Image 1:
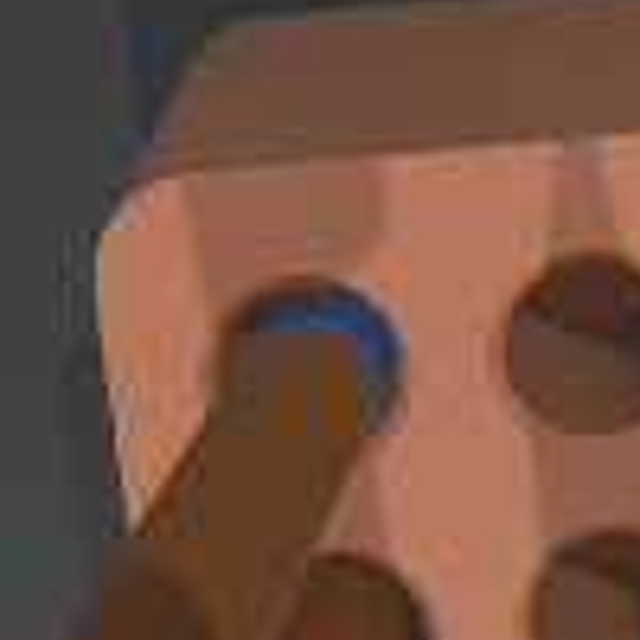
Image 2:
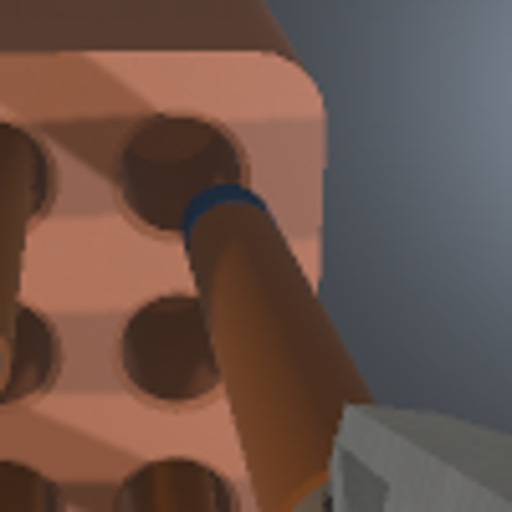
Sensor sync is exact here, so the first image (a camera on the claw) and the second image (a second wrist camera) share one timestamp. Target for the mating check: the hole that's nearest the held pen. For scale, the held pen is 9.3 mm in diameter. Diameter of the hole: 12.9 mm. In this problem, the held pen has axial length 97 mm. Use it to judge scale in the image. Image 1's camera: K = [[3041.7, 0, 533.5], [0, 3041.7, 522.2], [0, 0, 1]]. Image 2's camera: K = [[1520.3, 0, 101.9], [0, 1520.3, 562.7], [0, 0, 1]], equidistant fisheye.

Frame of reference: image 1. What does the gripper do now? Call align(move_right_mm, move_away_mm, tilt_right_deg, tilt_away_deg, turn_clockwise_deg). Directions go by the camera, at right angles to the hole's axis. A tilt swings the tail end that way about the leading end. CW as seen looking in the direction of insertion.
align(-1.3, 4.9, 5, -1, 0)
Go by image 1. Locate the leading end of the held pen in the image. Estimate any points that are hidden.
(332, 349)
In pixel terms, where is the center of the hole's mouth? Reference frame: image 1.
(305, 378)
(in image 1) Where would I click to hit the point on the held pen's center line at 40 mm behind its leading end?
(215, 561)
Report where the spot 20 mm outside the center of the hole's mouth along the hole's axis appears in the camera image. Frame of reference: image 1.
(283, 473)
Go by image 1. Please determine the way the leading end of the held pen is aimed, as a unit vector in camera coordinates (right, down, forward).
[0.10, -0.34, 0.94]
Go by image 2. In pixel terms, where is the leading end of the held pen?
(225, 226)
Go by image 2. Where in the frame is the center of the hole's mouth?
(180, 177)
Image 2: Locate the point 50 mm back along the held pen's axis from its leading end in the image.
(292, 387)
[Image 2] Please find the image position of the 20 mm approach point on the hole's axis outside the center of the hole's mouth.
(191, 239)
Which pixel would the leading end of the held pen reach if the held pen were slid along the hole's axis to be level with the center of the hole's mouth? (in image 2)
(219, 203)
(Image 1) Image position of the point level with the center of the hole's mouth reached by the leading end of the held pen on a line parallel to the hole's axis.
(338, 316)
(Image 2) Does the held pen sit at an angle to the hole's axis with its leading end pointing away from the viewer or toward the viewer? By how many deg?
away, 5°
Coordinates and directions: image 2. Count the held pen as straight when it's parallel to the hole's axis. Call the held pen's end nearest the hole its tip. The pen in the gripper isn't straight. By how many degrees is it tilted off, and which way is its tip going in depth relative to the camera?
5°, tip away from the camera
